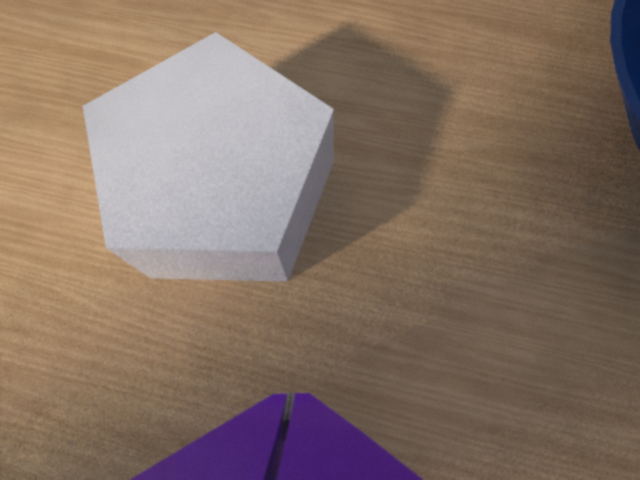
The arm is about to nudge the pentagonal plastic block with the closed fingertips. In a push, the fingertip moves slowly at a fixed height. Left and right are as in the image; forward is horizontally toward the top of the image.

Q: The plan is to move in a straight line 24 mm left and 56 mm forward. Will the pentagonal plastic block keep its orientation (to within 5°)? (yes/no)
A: yes

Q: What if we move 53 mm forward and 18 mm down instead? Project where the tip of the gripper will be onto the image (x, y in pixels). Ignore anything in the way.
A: [298, 251]

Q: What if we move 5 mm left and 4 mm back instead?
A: [274, 417]

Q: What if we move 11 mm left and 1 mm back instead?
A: [254, 405]

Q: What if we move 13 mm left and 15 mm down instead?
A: [255, 402]

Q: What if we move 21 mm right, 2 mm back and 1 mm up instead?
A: [363, 409]
